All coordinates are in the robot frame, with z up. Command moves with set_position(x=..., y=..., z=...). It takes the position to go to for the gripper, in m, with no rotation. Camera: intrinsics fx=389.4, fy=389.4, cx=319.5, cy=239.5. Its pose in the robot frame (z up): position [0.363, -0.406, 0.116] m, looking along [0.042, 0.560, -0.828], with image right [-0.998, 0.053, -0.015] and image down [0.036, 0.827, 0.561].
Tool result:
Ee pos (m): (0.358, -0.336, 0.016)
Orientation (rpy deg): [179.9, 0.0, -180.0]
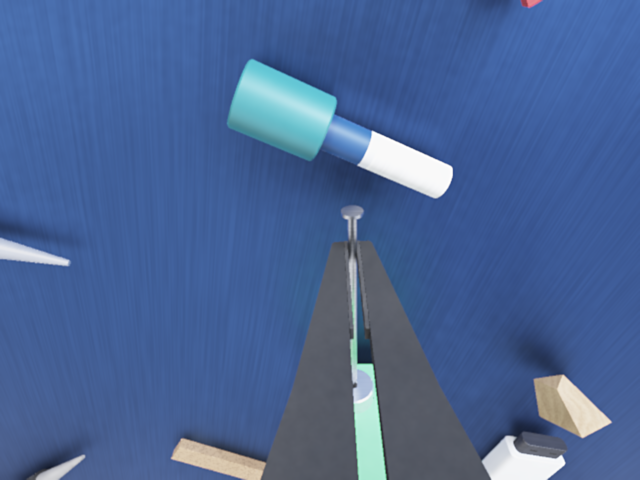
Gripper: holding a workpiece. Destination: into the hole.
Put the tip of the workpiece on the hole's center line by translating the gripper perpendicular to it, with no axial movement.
set_position(x=0.358, y=-0.336, z=0.016)
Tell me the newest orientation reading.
[179.9, 0.0, -180.0]
